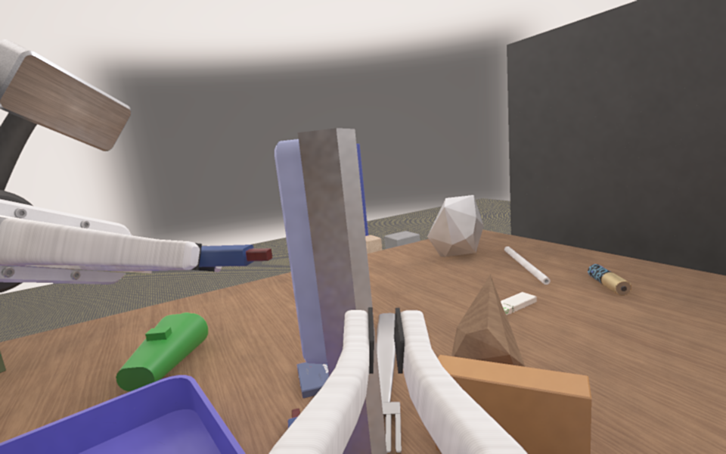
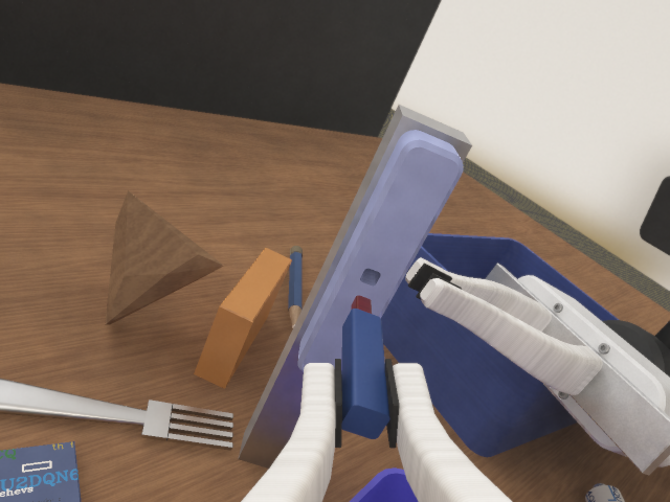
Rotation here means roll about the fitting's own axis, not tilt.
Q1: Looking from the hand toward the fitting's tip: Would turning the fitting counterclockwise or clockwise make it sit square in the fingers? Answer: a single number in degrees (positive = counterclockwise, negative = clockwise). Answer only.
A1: 22
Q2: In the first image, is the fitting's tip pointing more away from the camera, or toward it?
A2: Toward
